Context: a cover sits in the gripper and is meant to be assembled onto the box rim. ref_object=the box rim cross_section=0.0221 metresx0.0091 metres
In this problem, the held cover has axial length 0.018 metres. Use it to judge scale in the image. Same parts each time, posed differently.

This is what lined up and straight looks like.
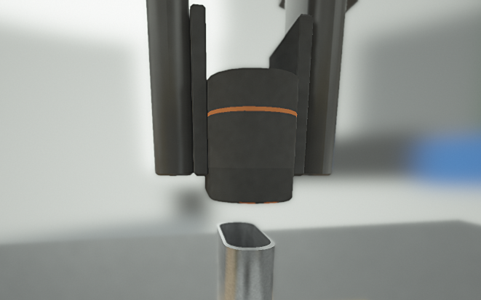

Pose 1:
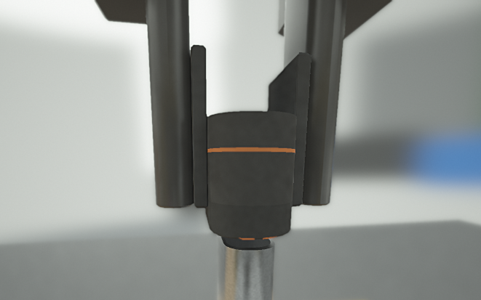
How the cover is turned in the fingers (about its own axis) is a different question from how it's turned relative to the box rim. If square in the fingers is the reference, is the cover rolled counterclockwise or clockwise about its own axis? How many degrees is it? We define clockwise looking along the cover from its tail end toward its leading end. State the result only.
0°
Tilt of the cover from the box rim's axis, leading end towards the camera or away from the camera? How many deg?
0°

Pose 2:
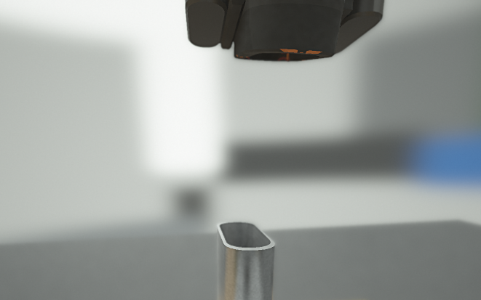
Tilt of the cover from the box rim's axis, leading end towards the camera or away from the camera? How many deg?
16° away

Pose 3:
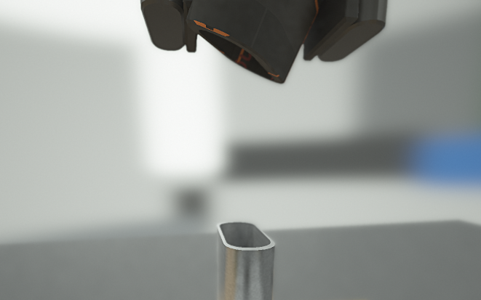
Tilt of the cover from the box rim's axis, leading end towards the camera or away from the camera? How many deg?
11° away

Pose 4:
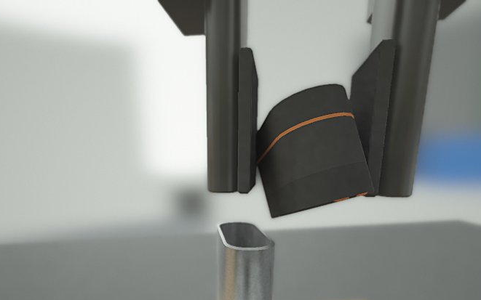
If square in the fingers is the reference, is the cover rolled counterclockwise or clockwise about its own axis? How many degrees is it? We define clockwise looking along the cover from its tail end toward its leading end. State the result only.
17° counterclockwise
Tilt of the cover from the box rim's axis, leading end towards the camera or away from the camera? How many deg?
12° towards

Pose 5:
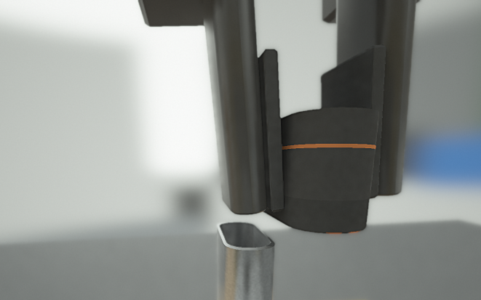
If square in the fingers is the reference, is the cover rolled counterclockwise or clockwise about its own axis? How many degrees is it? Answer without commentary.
2° counterclockwise
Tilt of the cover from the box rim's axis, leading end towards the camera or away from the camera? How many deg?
0°

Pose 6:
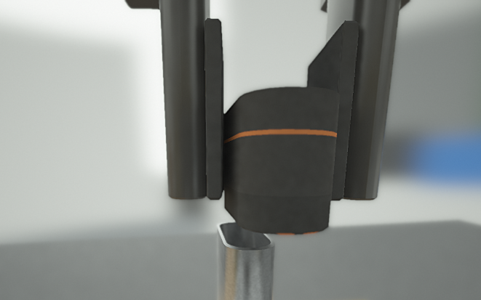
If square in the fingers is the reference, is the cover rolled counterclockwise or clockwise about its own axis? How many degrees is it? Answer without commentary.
10° counterclockwise
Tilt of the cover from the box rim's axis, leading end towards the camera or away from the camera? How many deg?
0°

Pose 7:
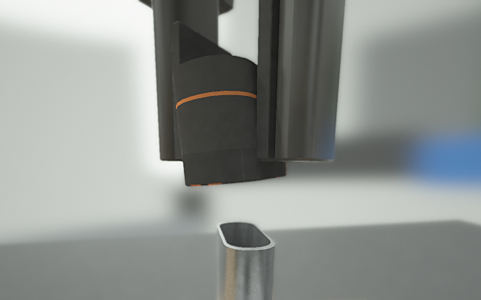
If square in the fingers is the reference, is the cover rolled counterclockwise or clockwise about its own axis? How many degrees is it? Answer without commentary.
7° counterclockwise
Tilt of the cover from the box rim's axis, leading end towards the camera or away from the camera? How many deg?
2° towards
